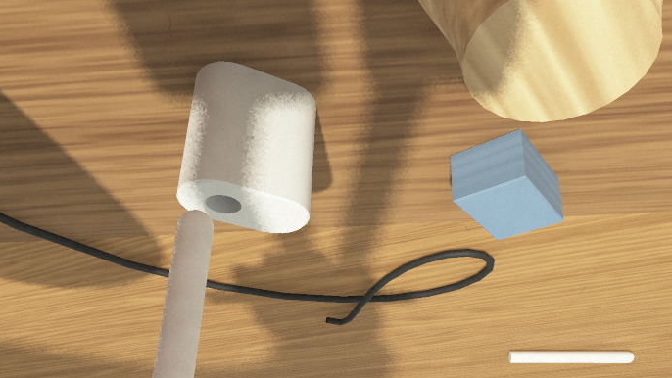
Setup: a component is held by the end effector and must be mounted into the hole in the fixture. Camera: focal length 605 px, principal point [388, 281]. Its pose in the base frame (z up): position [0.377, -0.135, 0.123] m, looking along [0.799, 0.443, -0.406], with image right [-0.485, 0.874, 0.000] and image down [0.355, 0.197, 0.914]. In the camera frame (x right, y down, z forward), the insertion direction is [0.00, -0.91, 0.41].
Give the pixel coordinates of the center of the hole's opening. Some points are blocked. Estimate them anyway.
[223, 204]

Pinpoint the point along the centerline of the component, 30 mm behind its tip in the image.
[180, 330]

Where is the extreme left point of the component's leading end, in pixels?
[189, 210]

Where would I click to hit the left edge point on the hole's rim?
[205, 201]

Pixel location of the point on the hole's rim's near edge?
[224, 195]

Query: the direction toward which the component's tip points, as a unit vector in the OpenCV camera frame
[0.00, -0.91, 0.41]

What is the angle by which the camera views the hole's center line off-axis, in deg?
60.0 deg

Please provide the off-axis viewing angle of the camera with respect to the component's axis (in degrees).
61.1 deg

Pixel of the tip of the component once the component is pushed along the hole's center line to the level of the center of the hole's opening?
[202, 177]

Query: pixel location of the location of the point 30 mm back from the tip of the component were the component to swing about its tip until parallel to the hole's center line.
[180, 330]

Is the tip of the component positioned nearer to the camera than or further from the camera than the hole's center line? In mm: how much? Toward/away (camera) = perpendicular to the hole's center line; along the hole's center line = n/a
Nearer, 11.4 mm

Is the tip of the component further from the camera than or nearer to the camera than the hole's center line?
Nearer

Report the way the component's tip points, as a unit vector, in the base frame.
[0.00, 0.00, -1.00]

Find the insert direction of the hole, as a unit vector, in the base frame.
[0.00, 0.00, -1.00]

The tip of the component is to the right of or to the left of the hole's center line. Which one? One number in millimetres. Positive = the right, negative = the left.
-5.9

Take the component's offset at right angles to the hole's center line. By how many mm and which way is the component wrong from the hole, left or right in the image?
5.9 mm left

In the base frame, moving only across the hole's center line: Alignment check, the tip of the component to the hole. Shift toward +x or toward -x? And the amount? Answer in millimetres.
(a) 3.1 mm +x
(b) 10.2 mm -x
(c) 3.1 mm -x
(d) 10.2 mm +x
d

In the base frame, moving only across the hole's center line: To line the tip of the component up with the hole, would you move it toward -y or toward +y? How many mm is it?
+y, 7.8 mm

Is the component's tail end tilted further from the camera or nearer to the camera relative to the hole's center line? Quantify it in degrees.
0.0 deg

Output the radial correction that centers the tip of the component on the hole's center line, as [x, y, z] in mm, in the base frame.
[10.2, 7.8, 0.0]
